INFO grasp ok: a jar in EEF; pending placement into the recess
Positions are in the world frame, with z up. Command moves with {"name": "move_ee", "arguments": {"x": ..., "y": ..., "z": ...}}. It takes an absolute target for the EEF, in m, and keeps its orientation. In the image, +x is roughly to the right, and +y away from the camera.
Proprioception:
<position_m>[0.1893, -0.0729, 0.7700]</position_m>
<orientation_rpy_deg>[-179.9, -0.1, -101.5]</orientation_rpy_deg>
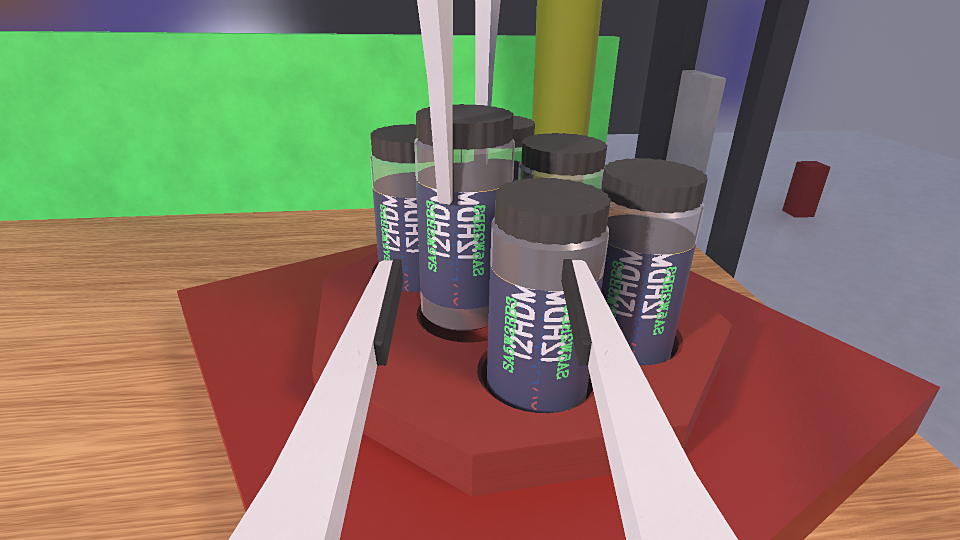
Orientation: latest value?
[-179.9, -0.1, -101.5]
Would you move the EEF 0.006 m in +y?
{"name": "move_ee", "arguments": {"x": 0.1893, "y": -0.0669, "z": 0.7700}}
